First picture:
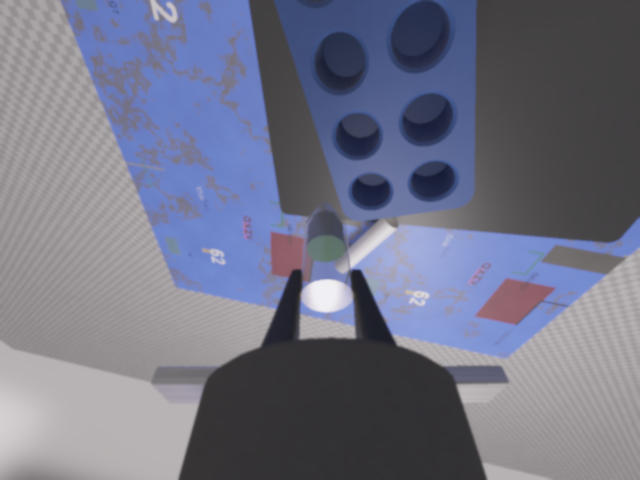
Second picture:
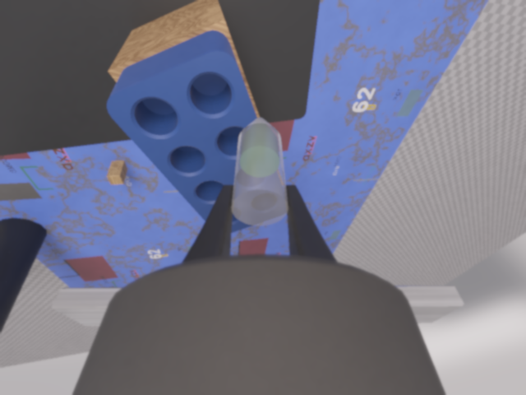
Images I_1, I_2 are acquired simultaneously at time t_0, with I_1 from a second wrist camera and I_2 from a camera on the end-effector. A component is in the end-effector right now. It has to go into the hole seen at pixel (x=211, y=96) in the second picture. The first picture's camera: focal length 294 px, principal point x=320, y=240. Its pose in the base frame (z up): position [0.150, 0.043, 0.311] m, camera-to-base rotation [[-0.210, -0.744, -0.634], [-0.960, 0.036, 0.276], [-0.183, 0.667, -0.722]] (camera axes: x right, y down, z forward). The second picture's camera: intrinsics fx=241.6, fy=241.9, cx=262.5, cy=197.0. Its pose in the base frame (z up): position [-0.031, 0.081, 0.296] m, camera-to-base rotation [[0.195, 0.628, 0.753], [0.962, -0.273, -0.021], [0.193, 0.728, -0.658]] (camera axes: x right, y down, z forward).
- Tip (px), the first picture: x=325, y=205
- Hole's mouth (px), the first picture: x=370, y=192
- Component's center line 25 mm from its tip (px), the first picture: x=325, y=232
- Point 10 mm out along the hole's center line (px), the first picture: x=369, y=200
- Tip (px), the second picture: x=259, y=121
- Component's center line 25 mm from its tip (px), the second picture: x=259, y=146
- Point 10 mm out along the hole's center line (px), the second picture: x=212, y=104
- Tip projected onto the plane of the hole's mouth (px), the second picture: x=252, y=100
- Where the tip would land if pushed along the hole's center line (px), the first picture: x=331, y=182

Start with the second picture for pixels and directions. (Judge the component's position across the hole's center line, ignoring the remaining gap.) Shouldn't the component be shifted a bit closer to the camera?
Yes

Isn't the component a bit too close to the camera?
No

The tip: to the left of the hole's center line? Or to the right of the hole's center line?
Right

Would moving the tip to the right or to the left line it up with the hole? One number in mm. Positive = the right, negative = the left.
-25.9

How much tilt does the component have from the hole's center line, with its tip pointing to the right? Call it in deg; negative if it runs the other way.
10

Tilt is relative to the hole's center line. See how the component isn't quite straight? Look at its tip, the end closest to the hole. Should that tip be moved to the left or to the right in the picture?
Left

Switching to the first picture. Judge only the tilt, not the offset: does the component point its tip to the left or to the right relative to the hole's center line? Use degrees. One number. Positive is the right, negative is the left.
-11

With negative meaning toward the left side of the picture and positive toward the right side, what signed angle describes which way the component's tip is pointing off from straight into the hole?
-11°

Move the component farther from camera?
Yes

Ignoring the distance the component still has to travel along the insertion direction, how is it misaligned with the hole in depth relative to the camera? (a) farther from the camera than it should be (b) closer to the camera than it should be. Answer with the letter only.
b
